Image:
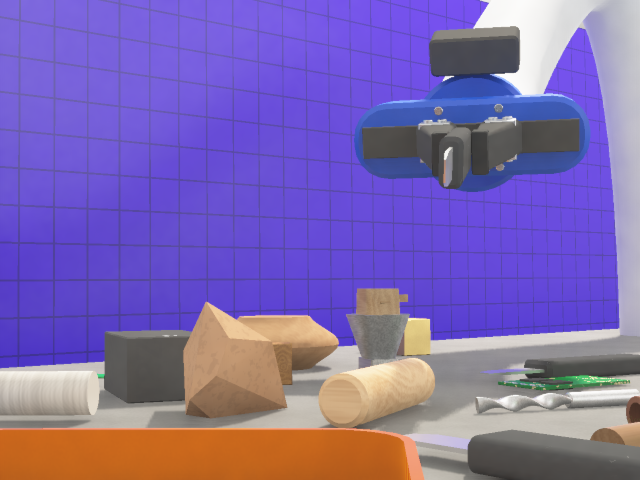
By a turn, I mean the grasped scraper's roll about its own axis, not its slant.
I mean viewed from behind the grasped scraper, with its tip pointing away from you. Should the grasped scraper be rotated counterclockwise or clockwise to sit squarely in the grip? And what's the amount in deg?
Clockwise, 3°
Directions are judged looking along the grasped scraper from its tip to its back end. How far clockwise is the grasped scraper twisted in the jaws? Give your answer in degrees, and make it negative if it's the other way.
3
